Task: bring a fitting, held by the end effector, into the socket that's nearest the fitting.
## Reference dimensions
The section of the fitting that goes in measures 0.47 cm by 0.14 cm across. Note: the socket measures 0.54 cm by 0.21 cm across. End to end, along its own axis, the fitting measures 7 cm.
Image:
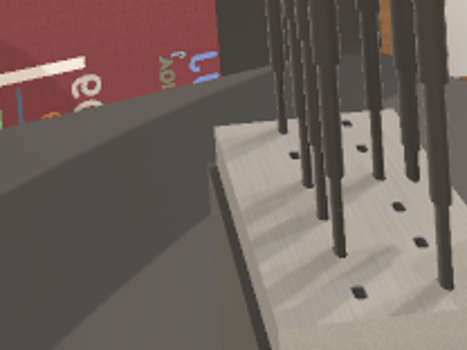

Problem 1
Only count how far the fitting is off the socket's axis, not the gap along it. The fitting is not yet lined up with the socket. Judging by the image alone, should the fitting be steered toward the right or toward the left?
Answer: Toward the right
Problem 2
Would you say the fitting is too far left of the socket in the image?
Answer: Yes
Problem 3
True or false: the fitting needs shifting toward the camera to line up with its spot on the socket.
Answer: True
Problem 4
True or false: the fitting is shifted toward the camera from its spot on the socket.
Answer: False
